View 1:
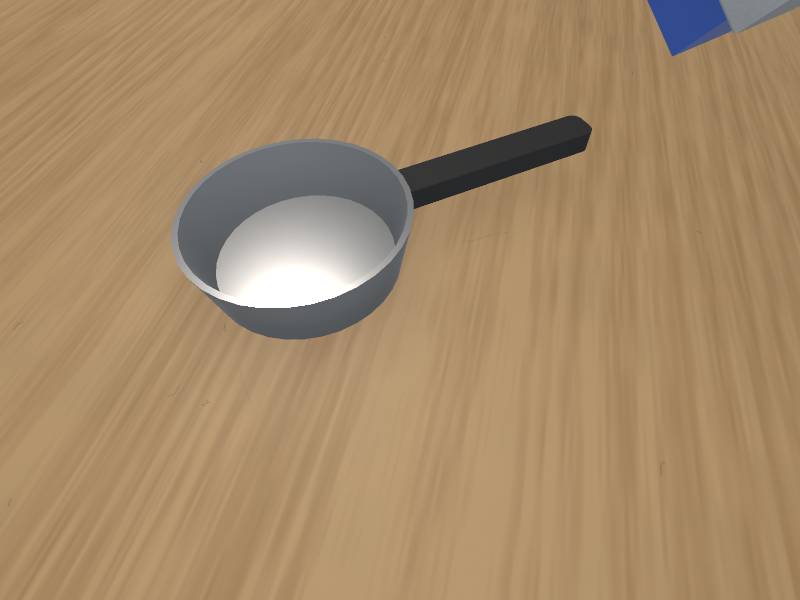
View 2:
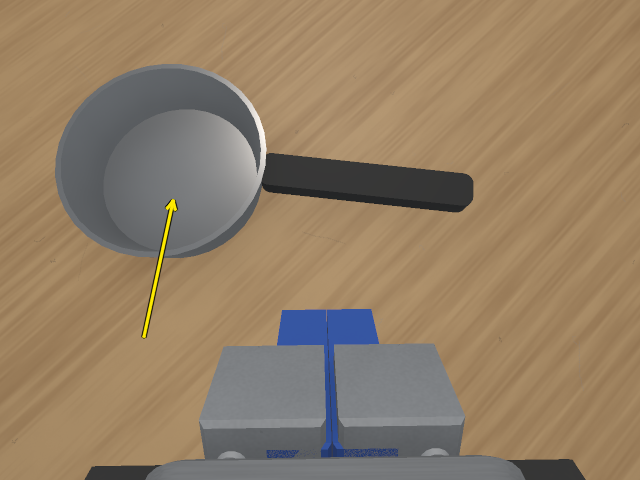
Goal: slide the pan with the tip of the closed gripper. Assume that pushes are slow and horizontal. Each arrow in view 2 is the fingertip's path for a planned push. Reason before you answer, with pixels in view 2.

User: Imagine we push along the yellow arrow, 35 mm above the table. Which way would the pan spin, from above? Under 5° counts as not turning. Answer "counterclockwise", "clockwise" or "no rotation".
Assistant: Center of mass: [191, 173]
Path: [143, 336] to [173, 201]
The line of the push goes through the center of mass.
That leaves almost no lever to turn it.
Answer: no rotation
